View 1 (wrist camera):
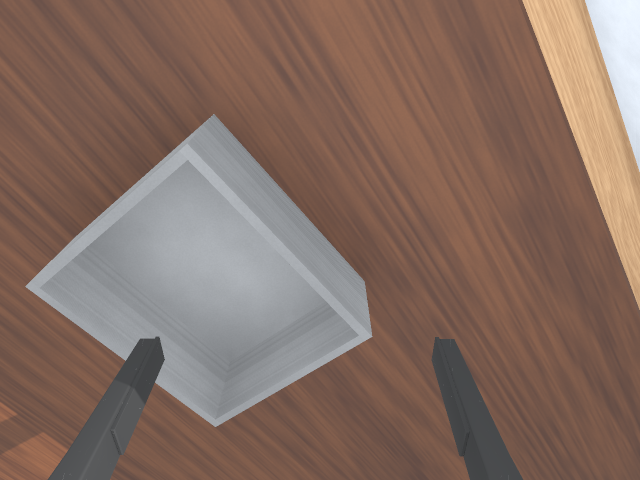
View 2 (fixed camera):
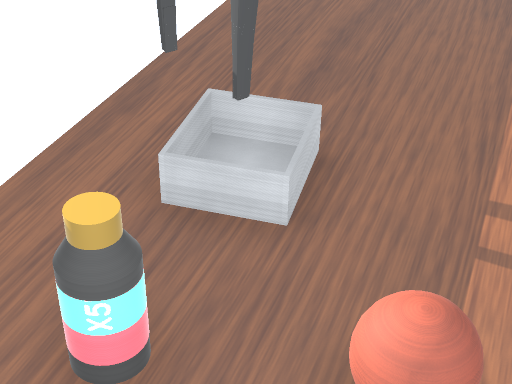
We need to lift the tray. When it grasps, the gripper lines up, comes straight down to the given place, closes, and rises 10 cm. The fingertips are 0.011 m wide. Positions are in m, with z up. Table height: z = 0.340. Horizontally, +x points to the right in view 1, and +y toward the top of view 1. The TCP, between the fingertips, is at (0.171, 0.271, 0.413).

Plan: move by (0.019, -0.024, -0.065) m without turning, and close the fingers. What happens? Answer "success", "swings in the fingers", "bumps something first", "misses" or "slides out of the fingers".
success

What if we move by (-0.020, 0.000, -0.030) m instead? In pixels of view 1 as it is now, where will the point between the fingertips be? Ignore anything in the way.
(250, 295)

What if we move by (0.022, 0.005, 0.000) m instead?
(361, 336)

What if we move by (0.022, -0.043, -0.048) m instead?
(350, 344)

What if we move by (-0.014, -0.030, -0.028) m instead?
(269, 354)

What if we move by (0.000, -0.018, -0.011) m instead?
(300, 363)

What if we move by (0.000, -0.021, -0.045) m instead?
(303, 313)

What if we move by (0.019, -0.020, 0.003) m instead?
(350, 395)

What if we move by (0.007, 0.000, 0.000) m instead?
(318, 348)
